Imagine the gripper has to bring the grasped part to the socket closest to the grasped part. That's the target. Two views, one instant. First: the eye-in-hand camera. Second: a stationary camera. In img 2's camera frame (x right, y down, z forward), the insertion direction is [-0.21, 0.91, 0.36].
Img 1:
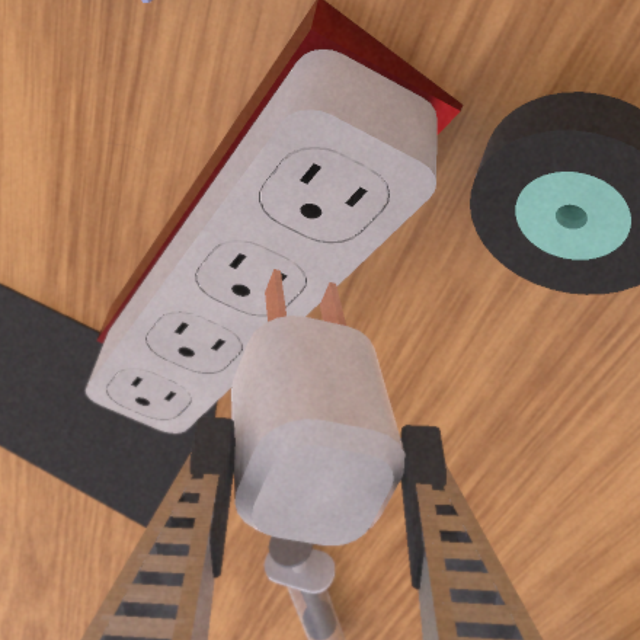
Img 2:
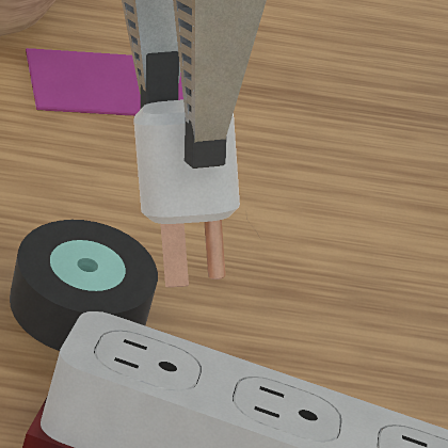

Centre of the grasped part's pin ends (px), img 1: [292, 305]
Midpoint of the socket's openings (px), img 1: [322, 197]
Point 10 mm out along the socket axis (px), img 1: [317, 228]
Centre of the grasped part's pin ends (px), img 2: [195, 278]
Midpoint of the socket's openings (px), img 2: [148, 359]
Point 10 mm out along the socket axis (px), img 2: [157, 329]
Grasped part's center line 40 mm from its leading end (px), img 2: [184, 137]
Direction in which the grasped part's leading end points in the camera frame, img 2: [0.11, 0.98, 0.19]
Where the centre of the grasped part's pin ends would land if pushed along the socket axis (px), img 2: [168, 367]
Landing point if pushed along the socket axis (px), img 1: [309, 211]
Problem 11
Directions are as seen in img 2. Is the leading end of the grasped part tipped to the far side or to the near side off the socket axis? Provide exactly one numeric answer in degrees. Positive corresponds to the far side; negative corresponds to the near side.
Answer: -6
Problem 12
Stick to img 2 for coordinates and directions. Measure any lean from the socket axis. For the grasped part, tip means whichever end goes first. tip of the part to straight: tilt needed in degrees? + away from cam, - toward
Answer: +6°
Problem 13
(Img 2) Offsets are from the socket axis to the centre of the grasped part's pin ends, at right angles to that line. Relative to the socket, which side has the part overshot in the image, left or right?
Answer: Right
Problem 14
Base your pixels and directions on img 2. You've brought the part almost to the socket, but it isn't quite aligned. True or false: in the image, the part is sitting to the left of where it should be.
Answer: False
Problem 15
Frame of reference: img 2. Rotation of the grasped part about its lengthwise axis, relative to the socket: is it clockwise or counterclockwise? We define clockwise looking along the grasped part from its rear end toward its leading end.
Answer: Counterclockwise
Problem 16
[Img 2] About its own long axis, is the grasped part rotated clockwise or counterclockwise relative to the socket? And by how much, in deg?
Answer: Counterclockwise, 10 degrees
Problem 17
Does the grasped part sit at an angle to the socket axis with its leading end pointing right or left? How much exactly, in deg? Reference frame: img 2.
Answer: Right, 20 degrees
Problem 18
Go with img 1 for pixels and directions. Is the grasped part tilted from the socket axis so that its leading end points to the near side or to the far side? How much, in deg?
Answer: Far side, 17 degrees
